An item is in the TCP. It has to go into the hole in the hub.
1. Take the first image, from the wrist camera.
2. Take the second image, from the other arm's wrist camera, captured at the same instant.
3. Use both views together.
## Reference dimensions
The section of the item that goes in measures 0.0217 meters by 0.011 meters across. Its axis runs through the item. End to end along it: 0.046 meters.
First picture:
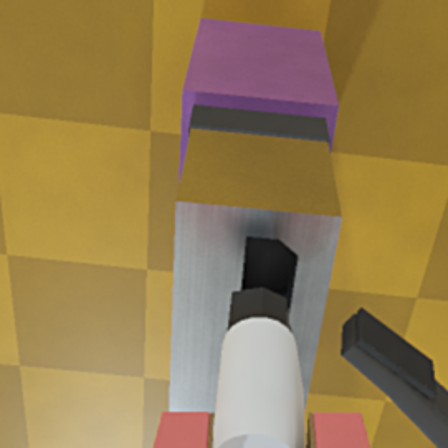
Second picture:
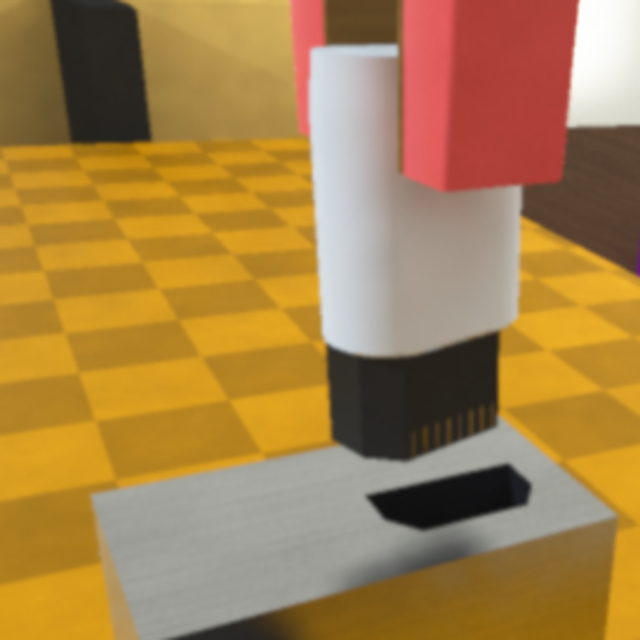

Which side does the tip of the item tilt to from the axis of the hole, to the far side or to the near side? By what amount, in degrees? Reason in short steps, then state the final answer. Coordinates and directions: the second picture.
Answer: Tip at (426,430)
30 mm back along its center line: (422,199)
If it were straight, that would be at (428,201)
The difference has a component of 1.2 px to the far side
At about 2.03 px/mm, that's 1.2 / 2.03 = 0.6 mm
Its back end leans asin(0.6 / 30) = 1° that way, so its tip points to the near side
Final answer: 1° to the near side
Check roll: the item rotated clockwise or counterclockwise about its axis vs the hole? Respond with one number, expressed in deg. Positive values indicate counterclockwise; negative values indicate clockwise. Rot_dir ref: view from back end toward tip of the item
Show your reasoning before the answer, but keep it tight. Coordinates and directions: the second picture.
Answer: Across its tip, its midline runs from (357,456) to (487,408)
Matched to the hole, that would run from (346,447) to (499,415)
So it's rolled about 15° counterclockwise
Final answer: 15
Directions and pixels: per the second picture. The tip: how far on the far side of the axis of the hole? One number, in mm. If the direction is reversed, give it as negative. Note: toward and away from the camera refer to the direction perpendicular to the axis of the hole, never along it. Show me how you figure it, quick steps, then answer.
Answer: The second picture: tip at (426,430), hole at (457,497)
The first picture: tip at (265,330), hole at (267,284)
Let g be the gap along the axis, d the offset away from the second picture's camera, and s the offset to the right in the second picture
s ≈ -4.3 mm
In the second picture it looks 8.6 mm out along the axis: 0.86 g + 0.51 d + 0.01 s = 8.6
In the first picture it looks -0.6 mm across the axis (right is positive): -0.84 d + 0.54 s = -0.6
Solving: g = 11.3 mm, d = -2.1 mm
Final answer: -2.1
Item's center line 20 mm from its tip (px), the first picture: (263,389)
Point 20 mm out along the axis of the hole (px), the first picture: (268,335)
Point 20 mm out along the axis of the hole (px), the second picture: (460,363)
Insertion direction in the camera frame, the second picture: [-0.06, 0.90, 0.43]
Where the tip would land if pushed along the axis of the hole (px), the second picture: (425,505)
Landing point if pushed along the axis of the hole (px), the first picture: (265,302)
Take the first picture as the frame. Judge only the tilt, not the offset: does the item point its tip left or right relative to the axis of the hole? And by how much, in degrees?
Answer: 2° right
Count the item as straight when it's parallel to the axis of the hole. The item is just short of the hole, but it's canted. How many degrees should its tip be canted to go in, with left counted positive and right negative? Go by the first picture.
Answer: +2°
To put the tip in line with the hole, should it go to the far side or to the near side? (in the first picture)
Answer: Near side
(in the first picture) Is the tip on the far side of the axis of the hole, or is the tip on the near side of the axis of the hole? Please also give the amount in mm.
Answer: 4.7 mm to the far side
